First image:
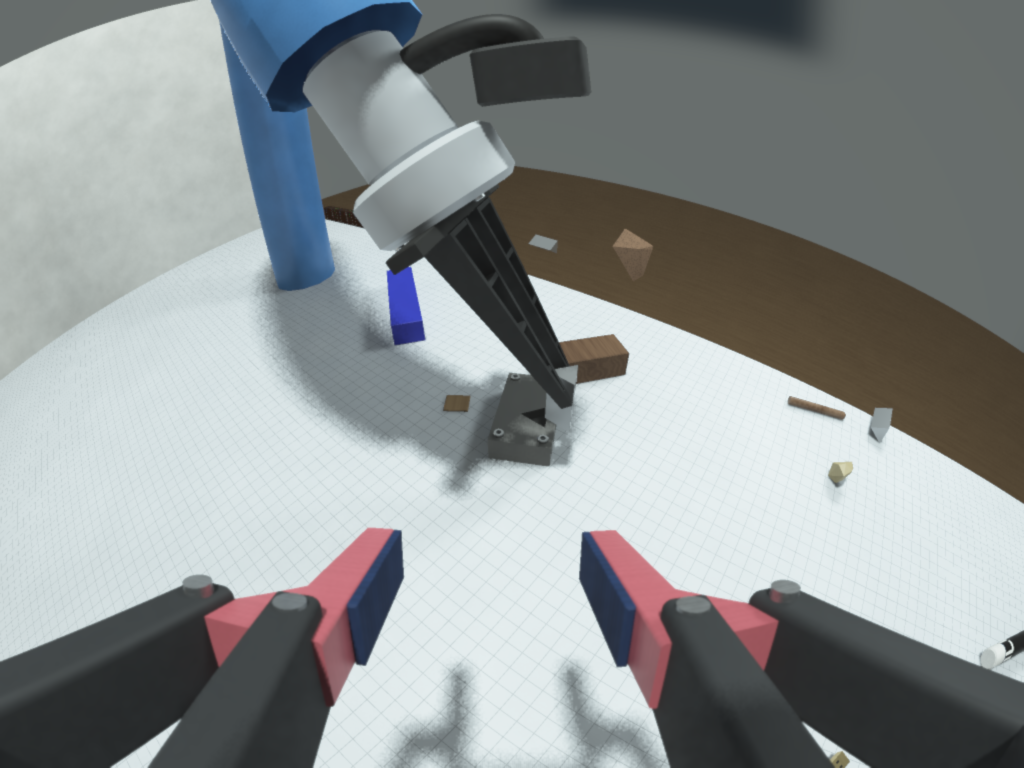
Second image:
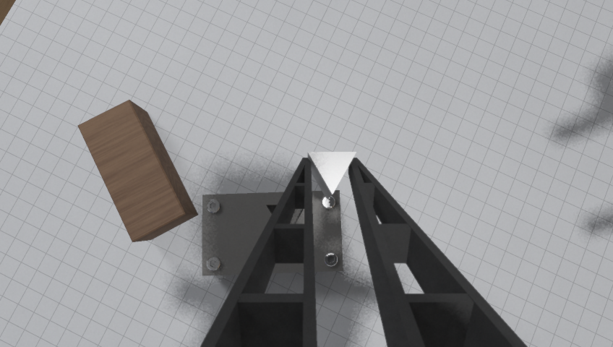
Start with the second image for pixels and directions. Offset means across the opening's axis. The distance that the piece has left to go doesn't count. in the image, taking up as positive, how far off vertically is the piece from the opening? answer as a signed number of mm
+16.0 mm

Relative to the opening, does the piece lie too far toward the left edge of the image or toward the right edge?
It lies too far toward the right edge.

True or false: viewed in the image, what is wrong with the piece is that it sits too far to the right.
True

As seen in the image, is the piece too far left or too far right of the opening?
Too far right
